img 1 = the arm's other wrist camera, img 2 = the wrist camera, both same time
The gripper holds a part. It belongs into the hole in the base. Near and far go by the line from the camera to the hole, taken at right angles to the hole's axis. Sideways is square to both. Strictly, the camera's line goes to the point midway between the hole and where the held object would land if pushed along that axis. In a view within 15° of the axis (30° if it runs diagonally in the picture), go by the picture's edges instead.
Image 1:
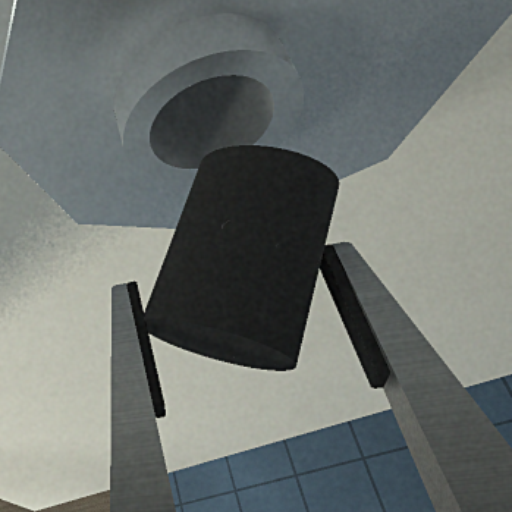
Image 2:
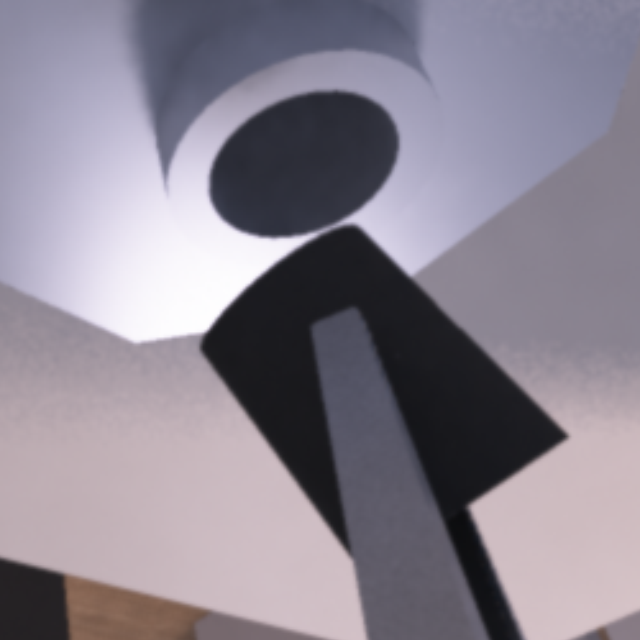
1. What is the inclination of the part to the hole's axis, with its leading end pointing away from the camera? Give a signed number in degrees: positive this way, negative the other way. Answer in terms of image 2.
-26.1
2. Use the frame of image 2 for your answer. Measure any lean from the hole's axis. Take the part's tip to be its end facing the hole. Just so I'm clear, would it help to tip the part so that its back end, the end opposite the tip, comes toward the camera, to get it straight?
Yes
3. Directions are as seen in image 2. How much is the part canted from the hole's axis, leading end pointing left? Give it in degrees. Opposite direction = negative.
21.8
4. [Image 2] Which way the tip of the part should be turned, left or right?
It should be turned to the right.
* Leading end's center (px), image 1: x=266, y=176
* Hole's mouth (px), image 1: x=210, y=125
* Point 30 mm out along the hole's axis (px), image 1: x=246, y=224
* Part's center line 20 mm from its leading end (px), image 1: x=237, y=270
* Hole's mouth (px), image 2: x=301, y=169
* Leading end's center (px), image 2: x=279, y=292
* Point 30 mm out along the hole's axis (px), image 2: x=350, y=321
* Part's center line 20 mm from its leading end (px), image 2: x=378, y=409
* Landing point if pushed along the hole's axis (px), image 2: x=245, y=171
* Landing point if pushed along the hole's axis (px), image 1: x=233, y=97
